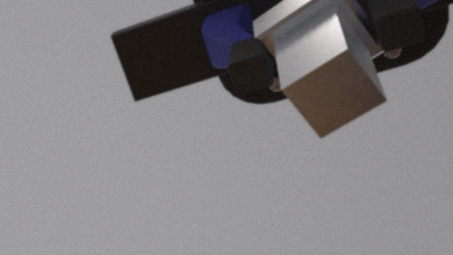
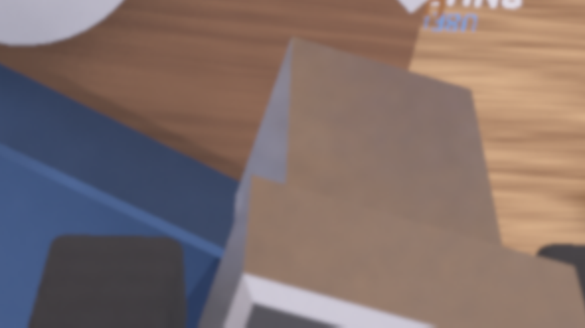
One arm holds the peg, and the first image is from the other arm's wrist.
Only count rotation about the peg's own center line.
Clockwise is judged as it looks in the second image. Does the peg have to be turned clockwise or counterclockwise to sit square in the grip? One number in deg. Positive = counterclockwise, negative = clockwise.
+18
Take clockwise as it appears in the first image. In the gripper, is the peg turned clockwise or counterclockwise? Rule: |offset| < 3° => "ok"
counterclockwise
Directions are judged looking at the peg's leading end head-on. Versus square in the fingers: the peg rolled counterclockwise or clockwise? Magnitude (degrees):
18° counterclockwise
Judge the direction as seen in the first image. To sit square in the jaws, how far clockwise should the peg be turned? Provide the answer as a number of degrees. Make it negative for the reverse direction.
+18
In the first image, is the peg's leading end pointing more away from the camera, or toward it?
toward
